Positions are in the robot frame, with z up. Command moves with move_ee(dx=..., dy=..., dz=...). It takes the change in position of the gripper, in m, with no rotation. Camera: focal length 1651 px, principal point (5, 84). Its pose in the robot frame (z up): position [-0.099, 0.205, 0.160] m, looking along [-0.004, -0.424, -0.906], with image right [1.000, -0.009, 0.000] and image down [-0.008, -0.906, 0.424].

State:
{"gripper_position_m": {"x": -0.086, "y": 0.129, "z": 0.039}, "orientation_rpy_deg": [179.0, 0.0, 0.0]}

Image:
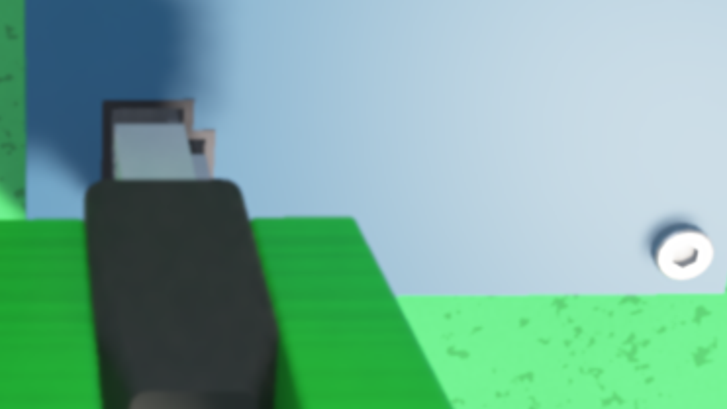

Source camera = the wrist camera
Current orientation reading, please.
[179.0, 0.0, 0.0]
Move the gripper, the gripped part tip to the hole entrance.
move_ee(dx=0.000, dy=0.000, dz=-0.003)
